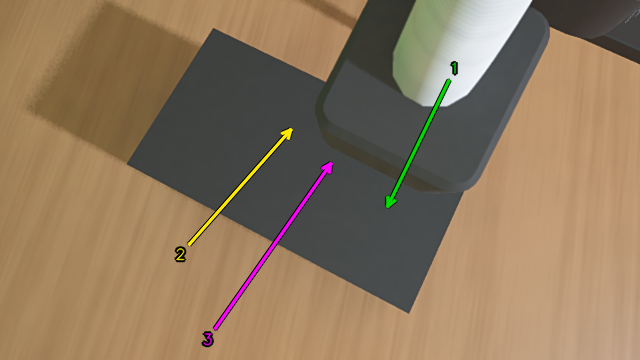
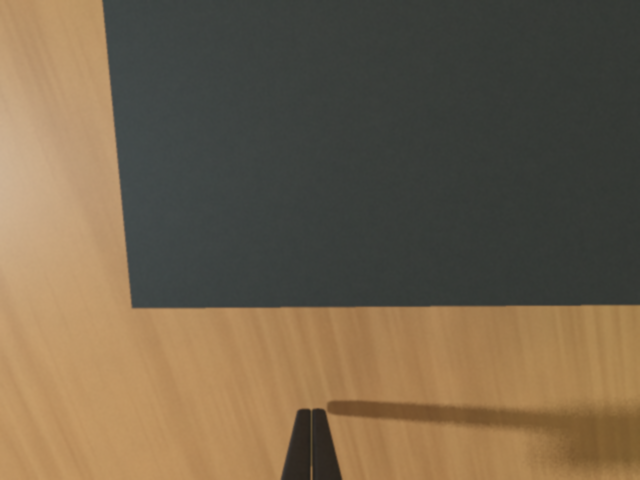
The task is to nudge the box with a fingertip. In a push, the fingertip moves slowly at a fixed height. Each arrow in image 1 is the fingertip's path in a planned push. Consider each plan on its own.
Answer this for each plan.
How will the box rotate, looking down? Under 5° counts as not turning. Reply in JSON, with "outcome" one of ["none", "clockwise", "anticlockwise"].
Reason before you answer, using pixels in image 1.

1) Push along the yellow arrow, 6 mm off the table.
Center of mass: (305, 170)
Path: (189, 244) to (290, 130)
Looking along the push, its line passes 20 mm left of the center of mass.
Pushing on the left turns it clockwise.
Answer: {"outcome": "clockwise"}

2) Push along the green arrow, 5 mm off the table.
Center of mass: (305, 170)
Path: (448, 80) to (387, 206)
Looking along the push, its line passes 40 mm left of the center of mass.
Pushing on the left turns it clockwise.
Answer: {"outcome": "clockwise"}
